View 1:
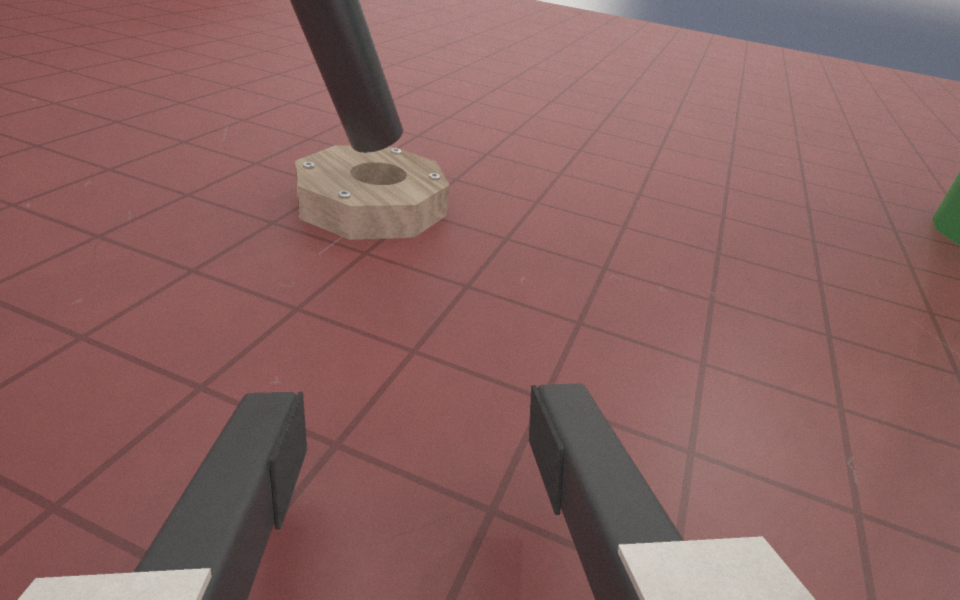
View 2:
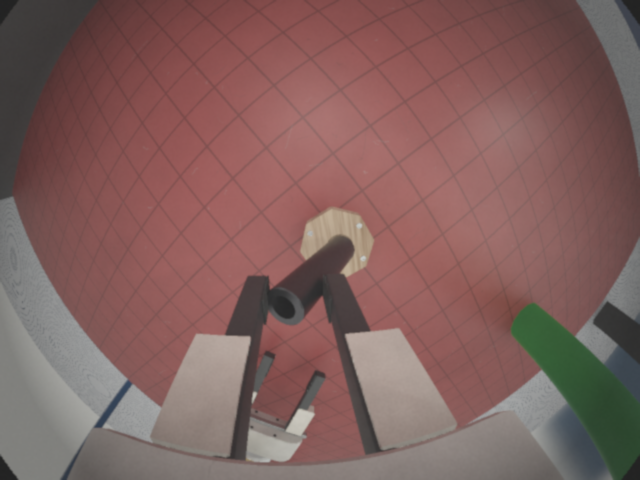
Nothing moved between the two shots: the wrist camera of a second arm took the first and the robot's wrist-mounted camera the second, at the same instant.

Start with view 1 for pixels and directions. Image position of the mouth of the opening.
(378, 173)

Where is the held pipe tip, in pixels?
(376, 136)

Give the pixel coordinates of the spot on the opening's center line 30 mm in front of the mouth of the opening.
(380, 109)

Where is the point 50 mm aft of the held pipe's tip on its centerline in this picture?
(335, 28)

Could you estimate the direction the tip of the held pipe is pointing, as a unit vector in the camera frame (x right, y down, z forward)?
[0.21, 0.67, 0.71]

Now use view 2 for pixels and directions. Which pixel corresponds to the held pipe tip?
(341, 249)

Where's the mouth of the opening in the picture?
(340, 247)

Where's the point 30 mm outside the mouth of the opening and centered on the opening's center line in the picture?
(342, 258)

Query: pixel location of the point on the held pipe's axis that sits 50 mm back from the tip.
(319, 271)

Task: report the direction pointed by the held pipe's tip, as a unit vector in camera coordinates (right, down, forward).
[0.39, -0.29, 0.87]

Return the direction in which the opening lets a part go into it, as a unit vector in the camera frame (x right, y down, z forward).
[0.02, -0.29, 0.96]

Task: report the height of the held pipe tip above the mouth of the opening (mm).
16.4 mm

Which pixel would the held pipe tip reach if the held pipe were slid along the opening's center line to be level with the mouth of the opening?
(340, 243)

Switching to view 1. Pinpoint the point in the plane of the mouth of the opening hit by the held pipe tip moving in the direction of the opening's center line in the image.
(376, 170)

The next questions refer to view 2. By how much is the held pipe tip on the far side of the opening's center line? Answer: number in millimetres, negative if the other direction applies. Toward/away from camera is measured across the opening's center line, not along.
-3.6

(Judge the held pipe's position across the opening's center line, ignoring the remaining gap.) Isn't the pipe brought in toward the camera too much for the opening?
Yes

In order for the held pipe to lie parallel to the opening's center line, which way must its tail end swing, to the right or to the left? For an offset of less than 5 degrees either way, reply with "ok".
right

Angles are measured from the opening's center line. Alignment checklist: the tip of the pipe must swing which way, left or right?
left
